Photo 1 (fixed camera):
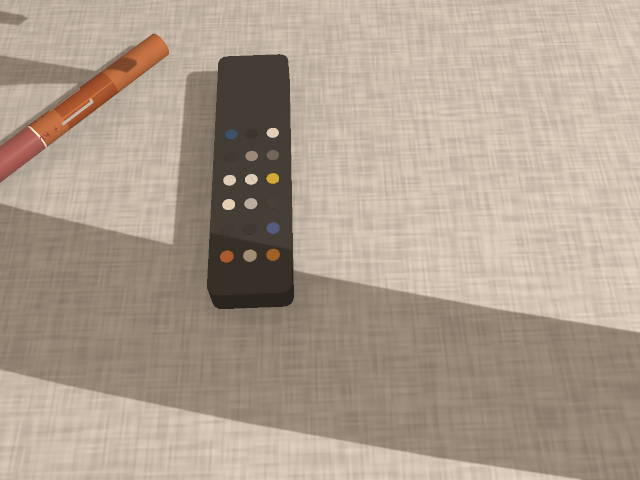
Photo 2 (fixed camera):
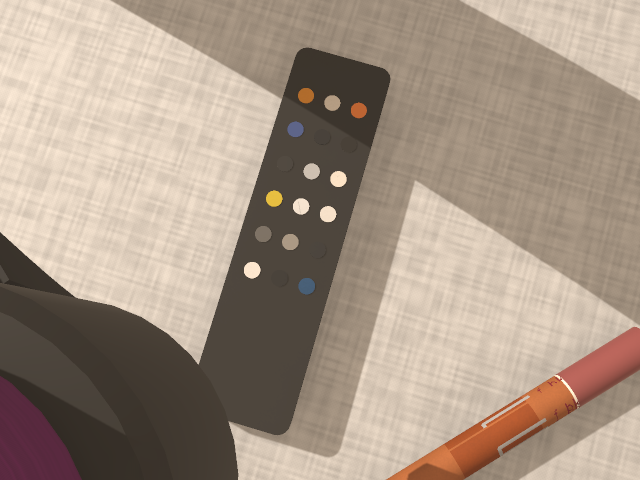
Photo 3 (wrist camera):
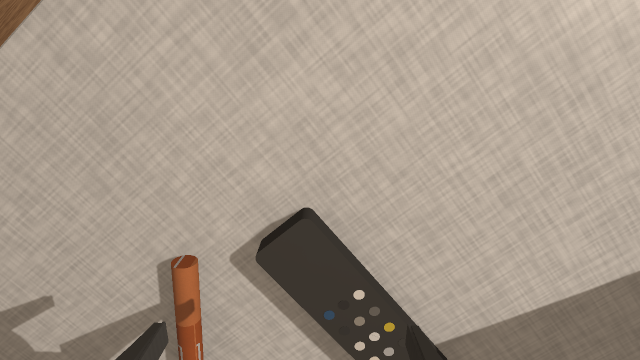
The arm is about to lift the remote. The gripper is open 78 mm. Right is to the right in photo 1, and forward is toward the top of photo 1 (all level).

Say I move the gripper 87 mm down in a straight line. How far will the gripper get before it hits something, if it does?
All the way
